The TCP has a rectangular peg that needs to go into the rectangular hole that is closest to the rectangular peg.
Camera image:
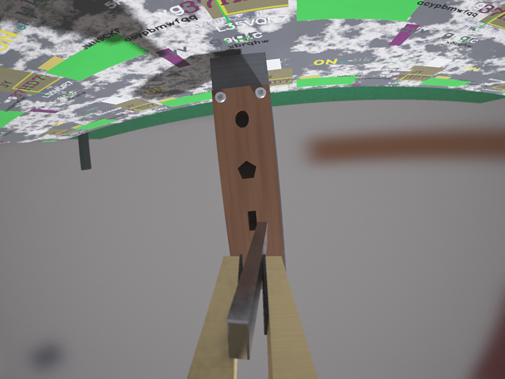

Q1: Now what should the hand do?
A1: Swing the rectangular peg's back end 5° right, pivoting on its tip. Roll it 6° counterclockwise, as seen from its back end. Shift the rectangular peg 5 mm left and 3 mm down in the image. Then slide it straight in.
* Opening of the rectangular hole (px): (252, 220)
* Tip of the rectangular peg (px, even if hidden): (262, 233)
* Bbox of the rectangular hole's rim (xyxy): [247, 210, 257, 230]
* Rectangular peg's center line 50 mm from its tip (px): (251, 284)
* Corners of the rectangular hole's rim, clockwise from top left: (247, 211), (255, 210), (257, 230), (249, 230)
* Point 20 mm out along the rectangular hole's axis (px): (252, 230)
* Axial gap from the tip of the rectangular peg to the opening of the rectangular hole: 36 mm
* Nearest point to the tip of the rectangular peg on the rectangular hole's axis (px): (251, 239)
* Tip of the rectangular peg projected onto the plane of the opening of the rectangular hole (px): (261, 215)
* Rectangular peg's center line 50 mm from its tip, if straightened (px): (266, 283)
